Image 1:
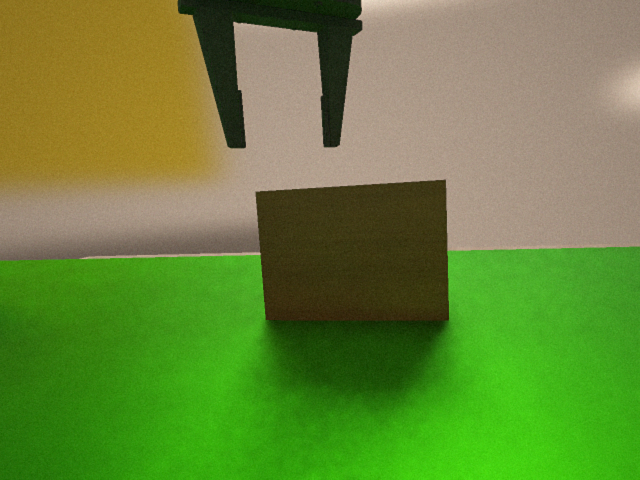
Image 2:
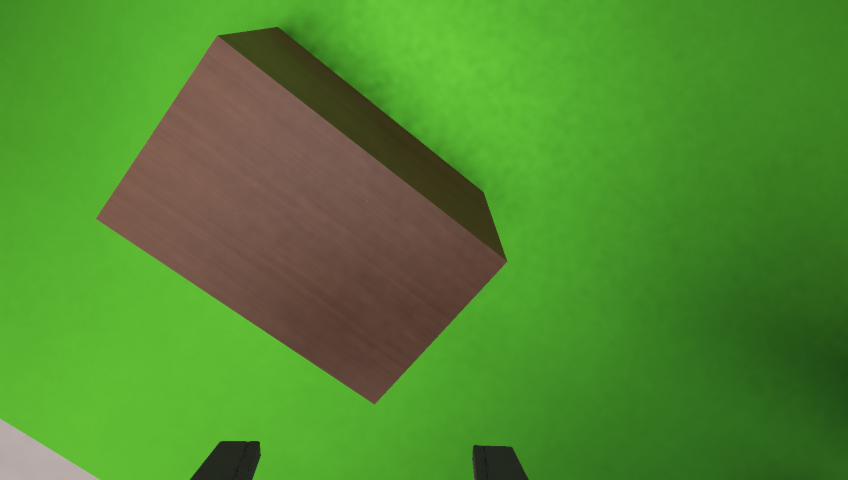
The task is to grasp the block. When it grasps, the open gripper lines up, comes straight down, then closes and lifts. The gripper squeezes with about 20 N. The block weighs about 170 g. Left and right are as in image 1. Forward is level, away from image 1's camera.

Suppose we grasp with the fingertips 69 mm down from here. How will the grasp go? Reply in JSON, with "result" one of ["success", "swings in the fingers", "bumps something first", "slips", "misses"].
{"result": "slips"}

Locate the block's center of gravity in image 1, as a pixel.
[356, 245]
